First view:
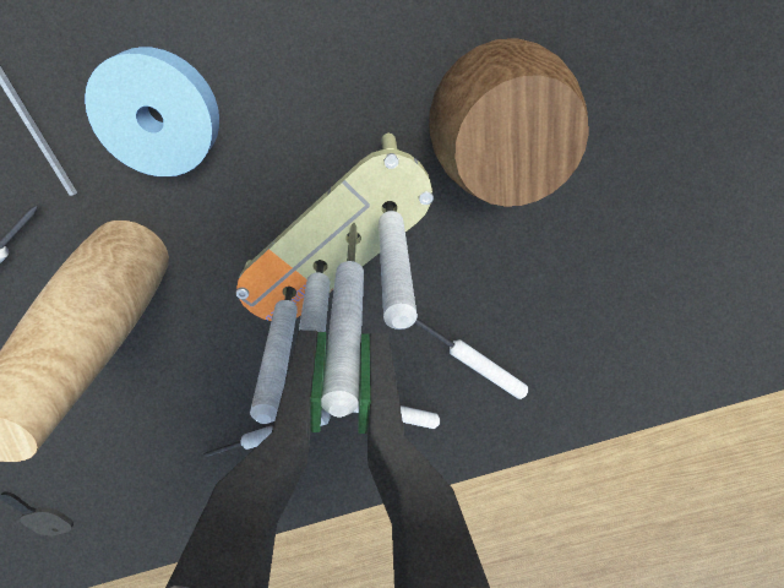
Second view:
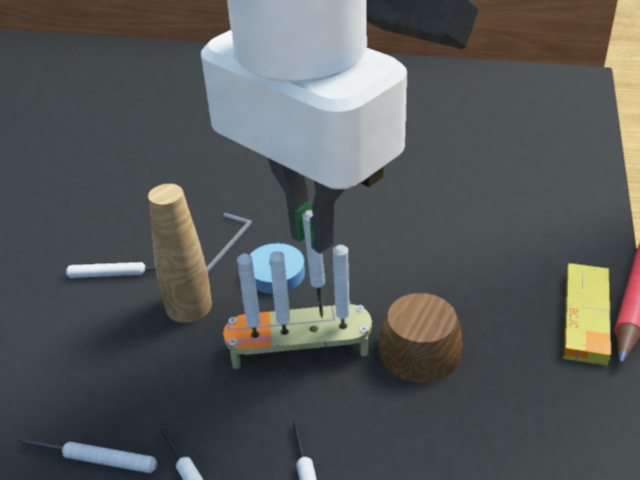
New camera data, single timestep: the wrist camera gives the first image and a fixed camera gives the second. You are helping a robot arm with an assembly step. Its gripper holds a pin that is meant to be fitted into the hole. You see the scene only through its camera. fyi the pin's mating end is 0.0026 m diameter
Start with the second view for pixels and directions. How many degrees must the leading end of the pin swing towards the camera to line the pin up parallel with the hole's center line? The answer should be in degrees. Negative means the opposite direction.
0
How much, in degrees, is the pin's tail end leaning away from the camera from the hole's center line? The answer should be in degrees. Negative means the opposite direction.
0
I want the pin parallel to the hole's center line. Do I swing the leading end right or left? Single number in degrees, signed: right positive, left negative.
-2
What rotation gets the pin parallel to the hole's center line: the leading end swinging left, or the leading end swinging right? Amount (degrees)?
left, 2°
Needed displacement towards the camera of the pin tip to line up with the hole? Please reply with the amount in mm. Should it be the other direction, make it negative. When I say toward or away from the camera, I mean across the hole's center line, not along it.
+5.6
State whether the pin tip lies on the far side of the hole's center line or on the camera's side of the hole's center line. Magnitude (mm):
far side, 5.6 mm
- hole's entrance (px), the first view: [353, 238]
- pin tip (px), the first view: [354, 222]
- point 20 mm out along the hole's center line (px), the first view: [352, 269]
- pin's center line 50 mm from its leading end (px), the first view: [346, 319]
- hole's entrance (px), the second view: [313, 328]
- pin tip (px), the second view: [322, 318]
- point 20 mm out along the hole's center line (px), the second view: [312, 304]
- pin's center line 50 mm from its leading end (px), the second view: [314, 254]
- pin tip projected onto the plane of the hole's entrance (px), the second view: [322, 321]
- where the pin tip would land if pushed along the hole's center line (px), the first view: [354, 219]
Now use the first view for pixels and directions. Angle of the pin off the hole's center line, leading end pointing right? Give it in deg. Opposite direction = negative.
+1
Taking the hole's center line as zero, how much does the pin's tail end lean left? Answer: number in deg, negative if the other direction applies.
+1
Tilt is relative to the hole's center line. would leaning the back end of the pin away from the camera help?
no
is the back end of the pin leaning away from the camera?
yes
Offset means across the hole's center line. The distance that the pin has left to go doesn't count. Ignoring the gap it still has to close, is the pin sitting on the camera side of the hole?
Yes
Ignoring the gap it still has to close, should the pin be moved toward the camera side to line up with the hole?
No
